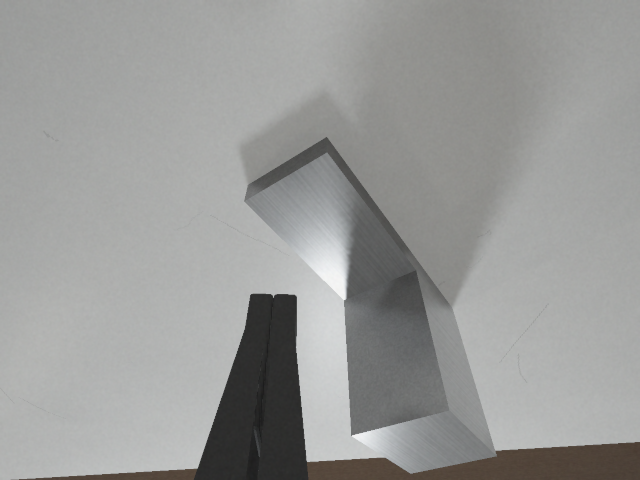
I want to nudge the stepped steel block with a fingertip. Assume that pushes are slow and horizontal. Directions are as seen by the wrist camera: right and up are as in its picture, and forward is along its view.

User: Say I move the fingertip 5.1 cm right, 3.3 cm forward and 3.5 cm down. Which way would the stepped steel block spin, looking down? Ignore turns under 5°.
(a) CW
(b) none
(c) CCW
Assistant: b

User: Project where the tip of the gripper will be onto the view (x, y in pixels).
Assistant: [420, 389]

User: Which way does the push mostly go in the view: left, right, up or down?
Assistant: right

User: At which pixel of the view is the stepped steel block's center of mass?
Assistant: [399, 338]

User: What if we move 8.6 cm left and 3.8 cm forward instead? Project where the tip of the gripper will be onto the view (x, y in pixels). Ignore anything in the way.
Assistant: [62, 294]

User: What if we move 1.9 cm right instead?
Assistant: [338, 311]

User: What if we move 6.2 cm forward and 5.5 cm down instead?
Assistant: [290, 410]
